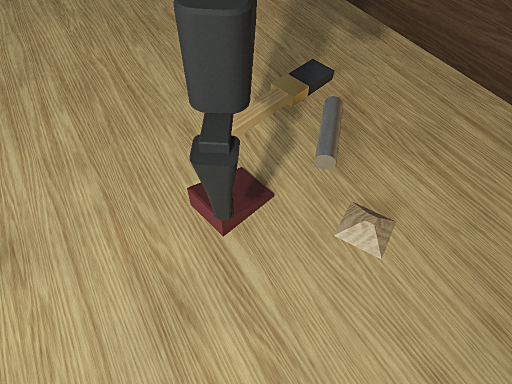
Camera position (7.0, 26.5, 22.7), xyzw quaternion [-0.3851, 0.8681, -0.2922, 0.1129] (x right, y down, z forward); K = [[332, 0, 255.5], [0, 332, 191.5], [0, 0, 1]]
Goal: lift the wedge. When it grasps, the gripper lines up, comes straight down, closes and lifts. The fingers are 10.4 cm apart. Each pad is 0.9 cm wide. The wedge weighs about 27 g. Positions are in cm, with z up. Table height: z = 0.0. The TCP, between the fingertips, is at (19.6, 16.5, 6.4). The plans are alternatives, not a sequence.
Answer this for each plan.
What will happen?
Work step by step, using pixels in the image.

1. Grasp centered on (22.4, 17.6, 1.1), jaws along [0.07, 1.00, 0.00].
Open fingertips: (144, 210) and (250, 151)
Their height above the table: 1.1 cm
Way in: clear.
Between the pads: nothing. They close 0.2 cm to the side of it.
Answer: The fingers miss it, and close on air.

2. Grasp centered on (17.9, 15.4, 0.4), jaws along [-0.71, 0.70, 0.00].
Open fingertips: (255, 260) and (259, 154)
Their height above the table: 0.4 cm
Way in: clear.
The fingers overlap it by 0.8 cm from their tips.
They meet a corner or a slope.
That's too steep for friction to hold.
Answer: It slips out of the fingers as they lift.
